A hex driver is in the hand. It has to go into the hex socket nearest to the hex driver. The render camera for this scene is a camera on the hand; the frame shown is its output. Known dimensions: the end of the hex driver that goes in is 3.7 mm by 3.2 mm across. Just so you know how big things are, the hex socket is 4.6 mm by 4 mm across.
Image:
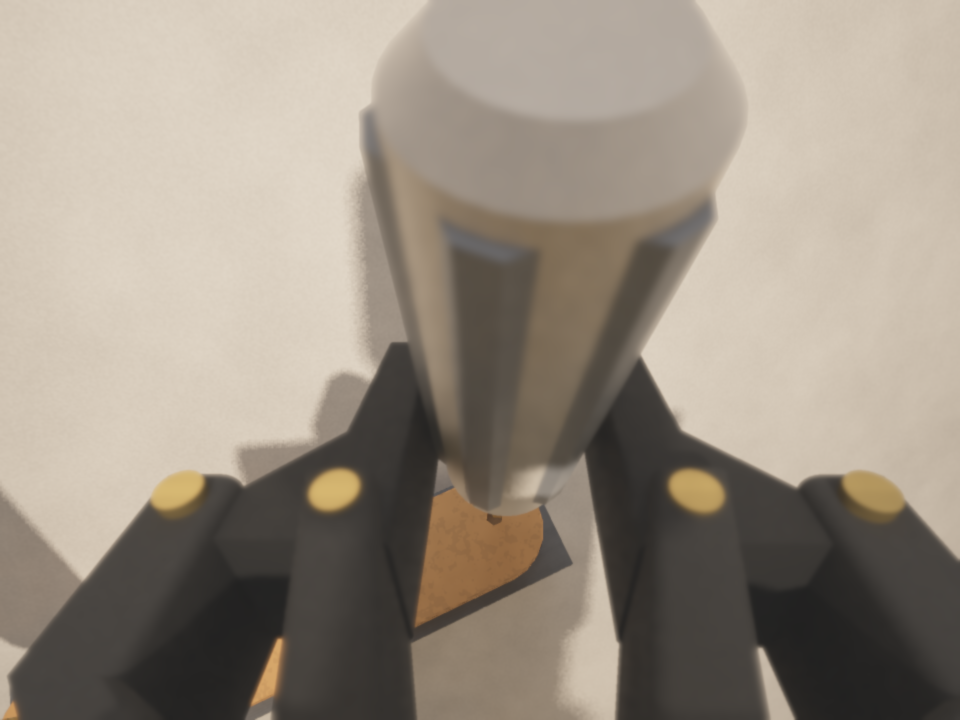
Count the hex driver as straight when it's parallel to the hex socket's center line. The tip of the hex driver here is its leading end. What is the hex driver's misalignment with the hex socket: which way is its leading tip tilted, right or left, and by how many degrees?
Left, 2 degrees
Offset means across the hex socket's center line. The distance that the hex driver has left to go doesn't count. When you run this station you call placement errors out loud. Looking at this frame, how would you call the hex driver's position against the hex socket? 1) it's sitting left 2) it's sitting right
2
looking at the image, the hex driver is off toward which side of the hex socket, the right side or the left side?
the right side
